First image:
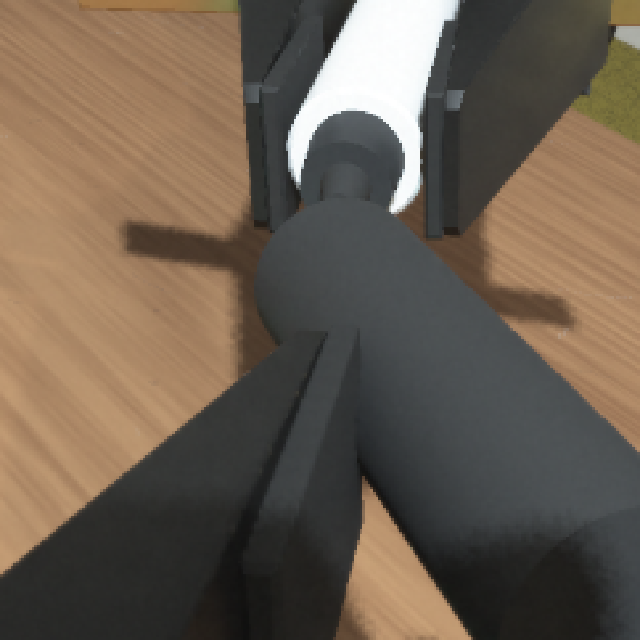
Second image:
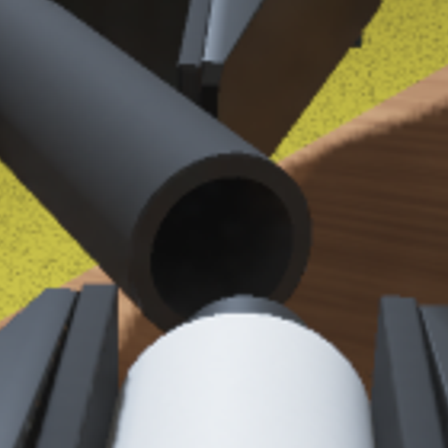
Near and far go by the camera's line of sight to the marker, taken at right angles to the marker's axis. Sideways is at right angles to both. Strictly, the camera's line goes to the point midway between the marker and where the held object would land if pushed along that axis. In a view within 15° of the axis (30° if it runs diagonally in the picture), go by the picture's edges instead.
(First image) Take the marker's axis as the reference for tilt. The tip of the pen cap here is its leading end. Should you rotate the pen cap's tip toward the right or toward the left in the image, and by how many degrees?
Toward the right, 23°
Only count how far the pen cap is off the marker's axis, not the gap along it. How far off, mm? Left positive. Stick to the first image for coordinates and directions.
-2 mm
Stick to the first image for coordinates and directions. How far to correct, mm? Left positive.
2 mm
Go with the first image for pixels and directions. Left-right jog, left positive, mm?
2 mm
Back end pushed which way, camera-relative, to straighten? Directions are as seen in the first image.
Away from the camera.
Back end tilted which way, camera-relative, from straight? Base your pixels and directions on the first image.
Toward the camera.
